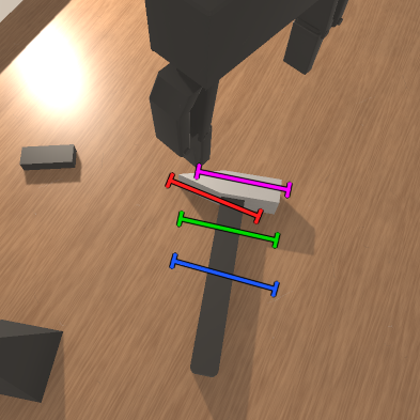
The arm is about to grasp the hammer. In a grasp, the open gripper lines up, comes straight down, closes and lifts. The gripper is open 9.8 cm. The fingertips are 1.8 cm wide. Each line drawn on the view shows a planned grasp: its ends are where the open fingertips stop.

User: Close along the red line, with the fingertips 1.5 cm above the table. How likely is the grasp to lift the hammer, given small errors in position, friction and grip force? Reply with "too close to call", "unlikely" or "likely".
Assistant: likely
